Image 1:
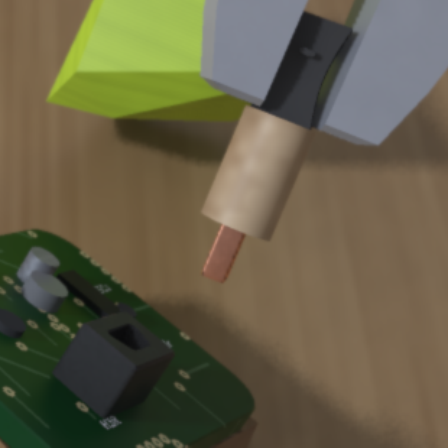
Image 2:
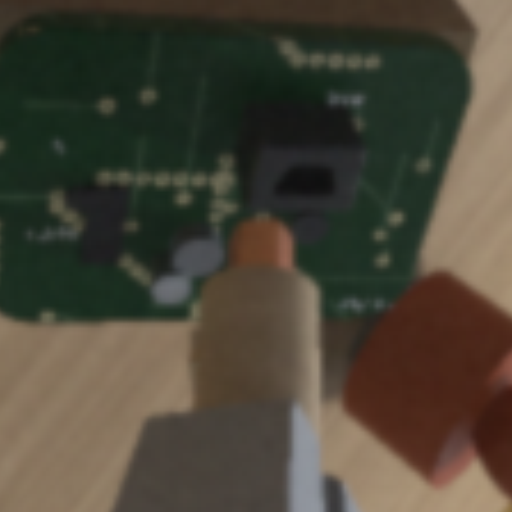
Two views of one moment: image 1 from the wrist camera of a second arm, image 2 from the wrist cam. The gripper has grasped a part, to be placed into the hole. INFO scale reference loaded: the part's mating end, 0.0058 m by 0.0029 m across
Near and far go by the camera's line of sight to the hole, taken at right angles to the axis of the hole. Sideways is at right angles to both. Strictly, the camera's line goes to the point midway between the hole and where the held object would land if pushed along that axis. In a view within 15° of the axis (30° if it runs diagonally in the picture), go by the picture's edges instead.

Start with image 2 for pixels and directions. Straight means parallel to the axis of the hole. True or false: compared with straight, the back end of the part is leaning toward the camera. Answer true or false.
false
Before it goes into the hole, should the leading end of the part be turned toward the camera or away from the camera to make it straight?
away
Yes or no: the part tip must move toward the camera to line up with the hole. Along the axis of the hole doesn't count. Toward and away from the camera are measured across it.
No
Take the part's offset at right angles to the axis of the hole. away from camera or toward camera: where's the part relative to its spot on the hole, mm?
toward camera, 5.1 mm
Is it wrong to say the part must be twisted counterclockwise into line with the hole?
Yes
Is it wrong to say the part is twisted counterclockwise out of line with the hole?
No
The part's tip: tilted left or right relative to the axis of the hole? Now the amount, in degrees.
14° right
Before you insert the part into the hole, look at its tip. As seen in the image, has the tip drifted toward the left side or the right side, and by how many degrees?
The right side, 14 degrees
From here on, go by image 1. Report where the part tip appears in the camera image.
[213, 277]
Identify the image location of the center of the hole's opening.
[130, 337]
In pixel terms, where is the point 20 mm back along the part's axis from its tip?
[277, 126]
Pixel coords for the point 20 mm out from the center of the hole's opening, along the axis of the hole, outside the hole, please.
[216, 205]
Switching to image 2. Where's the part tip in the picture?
[260, 229]
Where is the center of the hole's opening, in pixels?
[306, 181]
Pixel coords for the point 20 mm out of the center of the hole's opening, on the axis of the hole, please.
[356, 328]
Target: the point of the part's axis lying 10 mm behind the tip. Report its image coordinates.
[258, 326]
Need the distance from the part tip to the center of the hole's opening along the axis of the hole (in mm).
10.1
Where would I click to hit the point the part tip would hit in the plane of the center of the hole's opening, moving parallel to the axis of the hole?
[242, 160]
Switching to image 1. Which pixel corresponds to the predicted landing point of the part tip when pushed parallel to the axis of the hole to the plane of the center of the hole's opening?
[171, 341]
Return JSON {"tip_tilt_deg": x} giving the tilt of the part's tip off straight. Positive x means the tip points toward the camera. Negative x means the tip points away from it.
{"tip_tilt_deg": 12}
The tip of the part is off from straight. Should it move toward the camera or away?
away
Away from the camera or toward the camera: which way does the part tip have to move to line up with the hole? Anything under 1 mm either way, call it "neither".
Toward
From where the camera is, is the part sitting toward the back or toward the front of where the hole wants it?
back
